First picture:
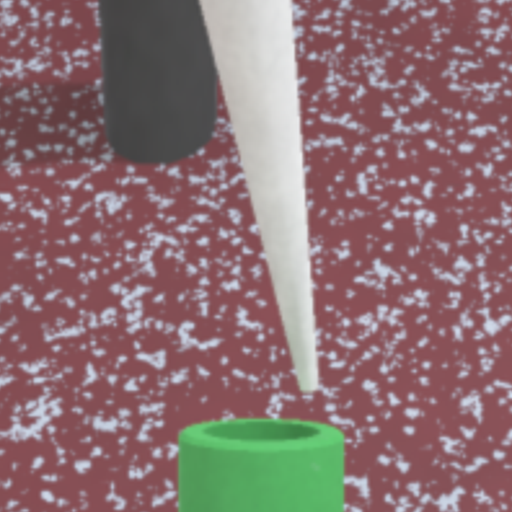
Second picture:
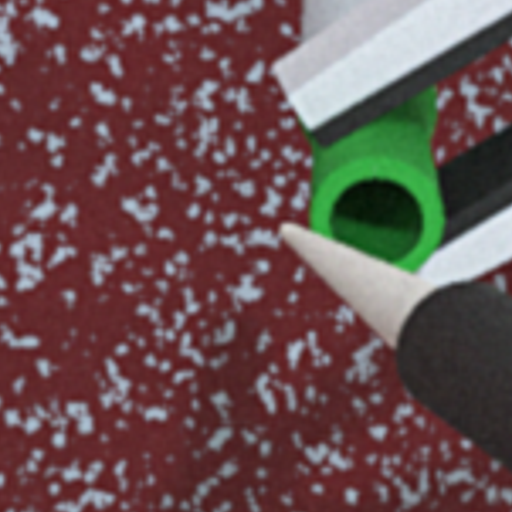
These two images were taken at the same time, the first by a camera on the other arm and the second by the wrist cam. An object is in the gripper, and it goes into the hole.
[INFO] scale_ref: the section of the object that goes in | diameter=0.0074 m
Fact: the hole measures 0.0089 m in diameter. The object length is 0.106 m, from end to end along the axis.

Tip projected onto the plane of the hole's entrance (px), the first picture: (309, 416)
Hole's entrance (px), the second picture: (377, 222)
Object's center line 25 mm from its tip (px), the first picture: (258, 78)
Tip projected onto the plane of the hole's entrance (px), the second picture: (288, 224)
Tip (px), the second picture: (287, 230)
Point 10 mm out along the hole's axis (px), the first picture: (262, 297)
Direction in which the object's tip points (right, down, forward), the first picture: [0.17, 0.85, 0.50]
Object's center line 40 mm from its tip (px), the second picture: (466, 350)
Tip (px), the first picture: (309, 387)
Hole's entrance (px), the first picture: (261, 431)
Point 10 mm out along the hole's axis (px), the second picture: (379, 250)
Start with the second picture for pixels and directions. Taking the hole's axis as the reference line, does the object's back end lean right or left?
Right
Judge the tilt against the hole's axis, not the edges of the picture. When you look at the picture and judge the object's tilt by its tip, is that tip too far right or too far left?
The tip is too far left.
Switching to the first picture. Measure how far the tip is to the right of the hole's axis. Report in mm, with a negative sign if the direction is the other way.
4
